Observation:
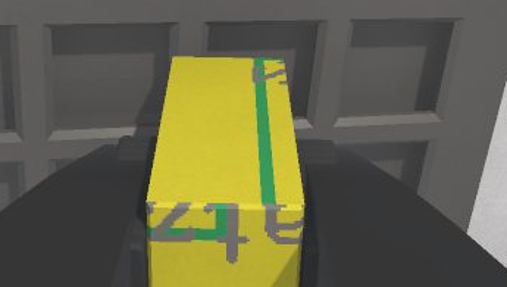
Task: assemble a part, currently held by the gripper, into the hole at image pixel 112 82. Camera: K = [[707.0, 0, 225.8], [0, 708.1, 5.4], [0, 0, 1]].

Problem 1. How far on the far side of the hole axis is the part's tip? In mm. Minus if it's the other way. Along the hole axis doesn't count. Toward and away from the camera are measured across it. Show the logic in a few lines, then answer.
Leading end at (227, 104), hole at (112, 82)
Gap along the axis ≈ 2.4 mm
Pushed straight in, it lands at (224, 98)
Its miss has a component of 41.2 px further from the camera
Scale that way ≈ 4.55 px/mm
Offset = 41.2 / 4.55 = 9.1 mm
Answer: +9.1
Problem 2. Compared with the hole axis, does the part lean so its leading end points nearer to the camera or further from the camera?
Further
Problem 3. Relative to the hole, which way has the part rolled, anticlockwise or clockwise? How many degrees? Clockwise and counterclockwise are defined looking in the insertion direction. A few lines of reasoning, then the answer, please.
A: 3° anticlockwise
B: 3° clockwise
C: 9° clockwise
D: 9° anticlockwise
Across its leading end, its midline runs from (176, 103) to (278, 105)
Matched to the hole, that would run from (176, 101) to (278, 108)
So it's rolled about 3° anticlockwise
Answer: A
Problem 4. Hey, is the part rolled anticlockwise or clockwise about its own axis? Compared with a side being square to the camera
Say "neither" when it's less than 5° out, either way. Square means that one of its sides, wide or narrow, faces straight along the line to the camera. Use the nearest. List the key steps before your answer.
Across its leading end, its midline runs from (176, 103) to (278, 105)
Square to the camera, that would run from (176, 103) to (278, 105)
So it's rolled about 0°
Answer: neither
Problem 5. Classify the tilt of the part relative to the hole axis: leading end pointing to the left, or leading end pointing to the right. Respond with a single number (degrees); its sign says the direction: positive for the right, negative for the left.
+11
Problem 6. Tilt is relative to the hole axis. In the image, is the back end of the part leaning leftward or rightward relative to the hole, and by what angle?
Leftward, 11°
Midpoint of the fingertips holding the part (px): (226, 165)
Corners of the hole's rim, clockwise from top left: (50, 31), (171, 29), (167, 128), (54, 134)
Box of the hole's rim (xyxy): [50, 29, 171, 134]
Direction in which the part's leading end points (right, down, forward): [0.01, -0.38, 0.93]
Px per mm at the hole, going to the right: 5.5
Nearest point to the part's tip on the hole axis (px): (112, 89)
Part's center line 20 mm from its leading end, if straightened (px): (250, 169)
